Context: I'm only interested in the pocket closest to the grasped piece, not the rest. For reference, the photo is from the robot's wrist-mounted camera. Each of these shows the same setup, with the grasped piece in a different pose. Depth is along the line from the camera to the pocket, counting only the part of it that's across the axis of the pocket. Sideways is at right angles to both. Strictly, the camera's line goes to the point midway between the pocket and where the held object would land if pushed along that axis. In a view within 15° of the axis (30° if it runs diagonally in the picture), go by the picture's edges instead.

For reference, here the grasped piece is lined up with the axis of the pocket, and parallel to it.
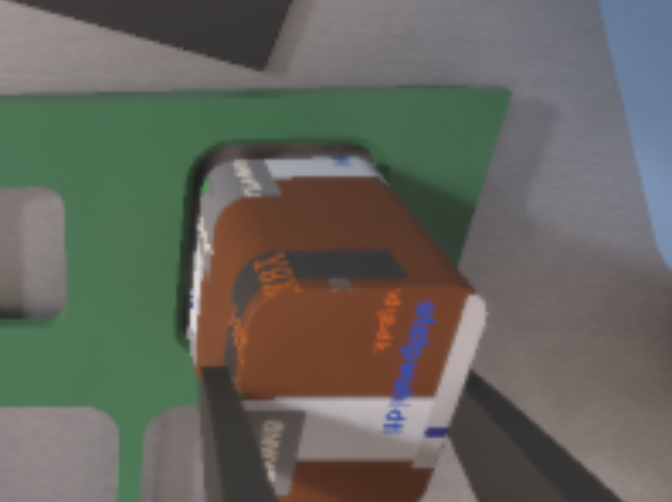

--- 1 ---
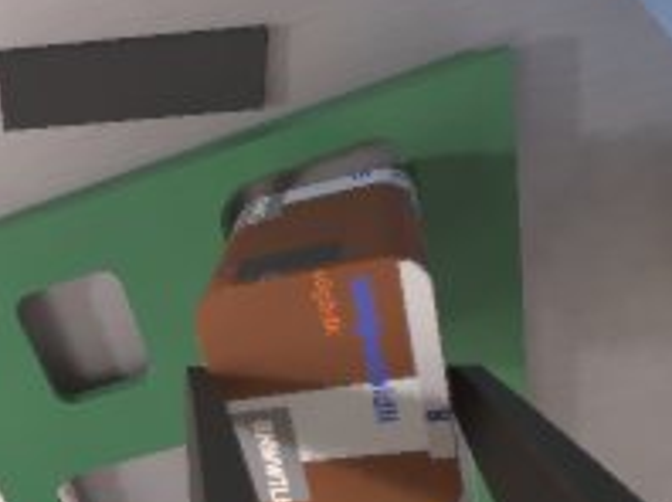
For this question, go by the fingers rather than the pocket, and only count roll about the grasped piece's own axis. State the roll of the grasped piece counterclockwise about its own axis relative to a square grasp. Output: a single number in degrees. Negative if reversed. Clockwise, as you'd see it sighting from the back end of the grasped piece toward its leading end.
18
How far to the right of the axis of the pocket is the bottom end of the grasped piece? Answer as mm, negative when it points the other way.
-0.8
